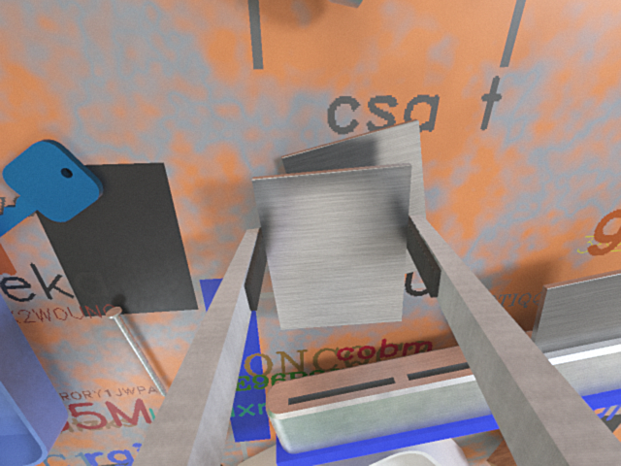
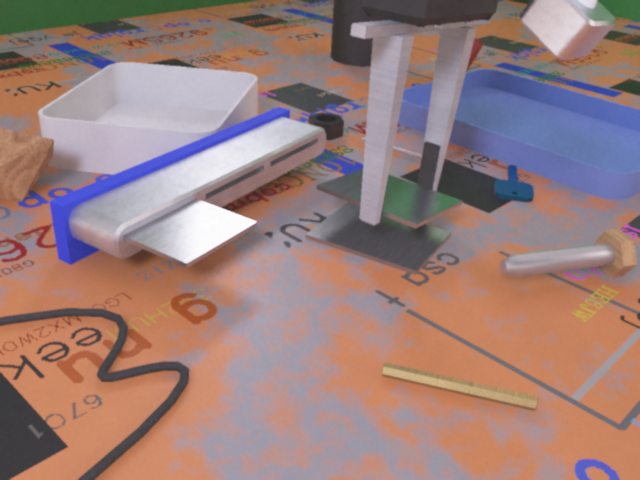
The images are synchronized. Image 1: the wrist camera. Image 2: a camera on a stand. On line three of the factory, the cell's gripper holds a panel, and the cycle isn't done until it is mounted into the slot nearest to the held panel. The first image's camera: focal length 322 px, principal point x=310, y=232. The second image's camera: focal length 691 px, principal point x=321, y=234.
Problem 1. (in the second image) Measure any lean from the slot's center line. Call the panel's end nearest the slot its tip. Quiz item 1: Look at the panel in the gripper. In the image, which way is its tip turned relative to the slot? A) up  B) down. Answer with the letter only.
A

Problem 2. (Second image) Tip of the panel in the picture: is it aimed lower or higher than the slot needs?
higher

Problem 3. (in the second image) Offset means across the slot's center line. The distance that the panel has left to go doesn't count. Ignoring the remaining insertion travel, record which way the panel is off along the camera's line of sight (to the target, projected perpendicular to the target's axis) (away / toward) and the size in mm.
Toward, 3.8 mm

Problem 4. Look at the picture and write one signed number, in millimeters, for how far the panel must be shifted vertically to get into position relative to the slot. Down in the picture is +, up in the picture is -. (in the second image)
-7.0 mm

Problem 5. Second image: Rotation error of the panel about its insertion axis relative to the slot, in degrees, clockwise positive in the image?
+5

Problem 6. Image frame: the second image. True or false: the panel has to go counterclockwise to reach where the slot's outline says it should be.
True.

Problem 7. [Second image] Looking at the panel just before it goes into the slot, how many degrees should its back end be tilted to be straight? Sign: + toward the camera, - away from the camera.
-5°

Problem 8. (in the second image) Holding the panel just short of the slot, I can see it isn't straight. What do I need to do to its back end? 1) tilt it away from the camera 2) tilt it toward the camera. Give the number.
1
